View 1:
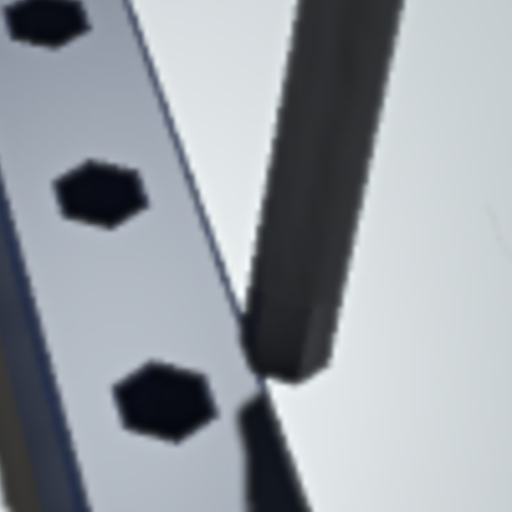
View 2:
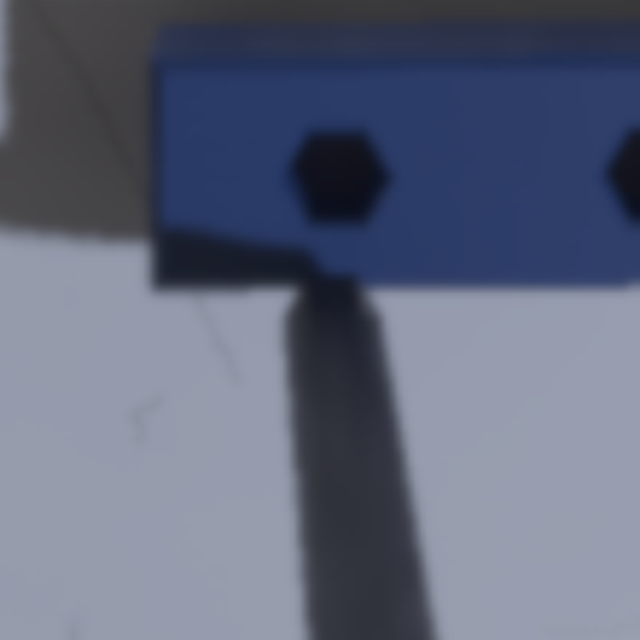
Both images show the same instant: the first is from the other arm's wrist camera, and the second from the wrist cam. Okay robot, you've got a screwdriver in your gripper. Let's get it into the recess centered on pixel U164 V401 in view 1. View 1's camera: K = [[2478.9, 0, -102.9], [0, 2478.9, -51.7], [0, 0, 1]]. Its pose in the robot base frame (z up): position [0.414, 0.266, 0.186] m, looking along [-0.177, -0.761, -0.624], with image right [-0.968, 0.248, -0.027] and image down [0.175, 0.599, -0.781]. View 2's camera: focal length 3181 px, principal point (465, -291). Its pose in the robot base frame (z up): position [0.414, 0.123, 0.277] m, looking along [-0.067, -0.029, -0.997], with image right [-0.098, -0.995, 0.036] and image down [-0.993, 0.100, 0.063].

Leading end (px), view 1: (282, 357)
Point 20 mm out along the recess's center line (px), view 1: (174, 240)
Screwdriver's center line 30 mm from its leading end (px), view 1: (333, 89)
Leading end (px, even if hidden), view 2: (331, 314)
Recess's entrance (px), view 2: (334, 178)
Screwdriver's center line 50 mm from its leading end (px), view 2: (362, 568)
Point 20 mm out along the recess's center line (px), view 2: (333, 233)
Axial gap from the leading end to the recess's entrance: 3.9 mm
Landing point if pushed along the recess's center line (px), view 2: (331, 302)
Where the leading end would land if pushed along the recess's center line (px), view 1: (279, 388)
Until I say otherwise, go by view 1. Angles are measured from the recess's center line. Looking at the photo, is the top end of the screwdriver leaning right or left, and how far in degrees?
Right, 4°
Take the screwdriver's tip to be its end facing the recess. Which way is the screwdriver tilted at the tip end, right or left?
Left
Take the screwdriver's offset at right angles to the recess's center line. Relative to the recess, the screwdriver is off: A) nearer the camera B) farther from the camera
B
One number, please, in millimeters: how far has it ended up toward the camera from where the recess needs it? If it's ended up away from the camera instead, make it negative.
-2.9 mm
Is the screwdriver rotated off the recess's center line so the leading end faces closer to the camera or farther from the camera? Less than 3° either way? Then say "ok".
Closer
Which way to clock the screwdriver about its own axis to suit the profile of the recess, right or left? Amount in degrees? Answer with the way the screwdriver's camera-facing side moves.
Left, 1°
